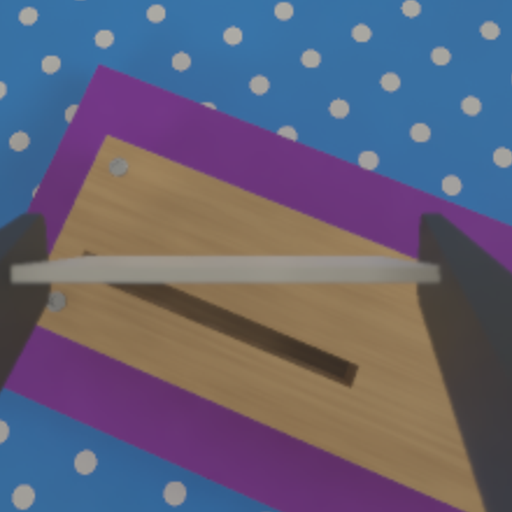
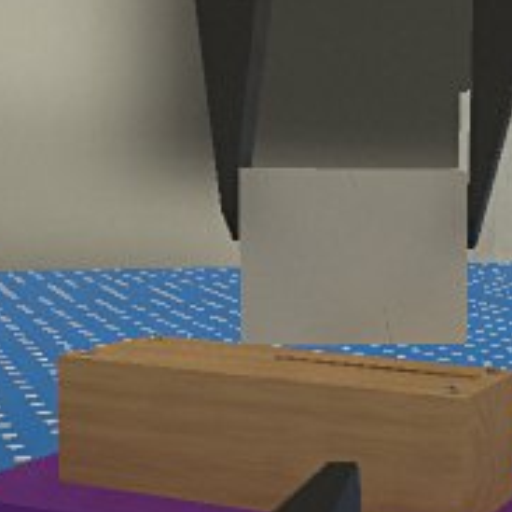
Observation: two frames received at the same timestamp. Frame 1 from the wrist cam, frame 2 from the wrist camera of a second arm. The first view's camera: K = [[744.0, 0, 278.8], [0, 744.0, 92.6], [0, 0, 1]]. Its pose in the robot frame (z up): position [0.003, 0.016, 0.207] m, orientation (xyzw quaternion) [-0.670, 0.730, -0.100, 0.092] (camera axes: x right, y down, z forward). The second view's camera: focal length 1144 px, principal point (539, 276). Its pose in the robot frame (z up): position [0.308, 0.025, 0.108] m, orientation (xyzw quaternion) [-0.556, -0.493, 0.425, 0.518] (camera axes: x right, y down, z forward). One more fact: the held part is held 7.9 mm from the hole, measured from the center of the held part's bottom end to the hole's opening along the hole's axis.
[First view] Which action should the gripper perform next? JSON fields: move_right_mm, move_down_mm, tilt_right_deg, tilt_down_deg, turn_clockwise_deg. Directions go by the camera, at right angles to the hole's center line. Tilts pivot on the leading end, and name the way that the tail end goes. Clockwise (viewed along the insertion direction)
{"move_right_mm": -4.5, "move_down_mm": 10.5, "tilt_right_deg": -2, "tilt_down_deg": -5, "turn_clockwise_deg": 22}

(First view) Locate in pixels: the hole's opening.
(214, 317)

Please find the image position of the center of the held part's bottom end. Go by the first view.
(235, 262)

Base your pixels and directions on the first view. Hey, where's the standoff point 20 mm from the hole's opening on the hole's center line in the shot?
(205, 320)

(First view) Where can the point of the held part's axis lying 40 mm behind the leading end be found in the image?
(228, 272)

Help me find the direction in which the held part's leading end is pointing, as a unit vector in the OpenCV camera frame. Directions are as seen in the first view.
[-0.03, 0.19, 0.98]

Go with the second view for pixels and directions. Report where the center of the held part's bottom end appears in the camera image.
(354, 344)

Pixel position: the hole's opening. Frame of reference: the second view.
(374, 367)

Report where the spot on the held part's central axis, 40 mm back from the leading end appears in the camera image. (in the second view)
(354, 190)

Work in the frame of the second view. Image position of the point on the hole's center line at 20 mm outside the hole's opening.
(376, 293)

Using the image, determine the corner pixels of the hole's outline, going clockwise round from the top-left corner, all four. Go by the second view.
(271, 358), (280, 356), (482, 376), (476, 379)

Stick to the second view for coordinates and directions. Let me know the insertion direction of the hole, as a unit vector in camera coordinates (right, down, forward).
[-0.04, 0.99, 0.10]

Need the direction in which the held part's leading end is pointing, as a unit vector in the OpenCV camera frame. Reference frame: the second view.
[0.00, 1.00, 0.02]

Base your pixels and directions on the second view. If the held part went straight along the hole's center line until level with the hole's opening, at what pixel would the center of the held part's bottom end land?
(354, 374)

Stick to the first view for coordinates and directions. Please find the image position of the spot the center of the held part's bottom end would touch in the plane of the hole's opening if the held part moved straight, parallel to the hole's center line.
(238, 263)
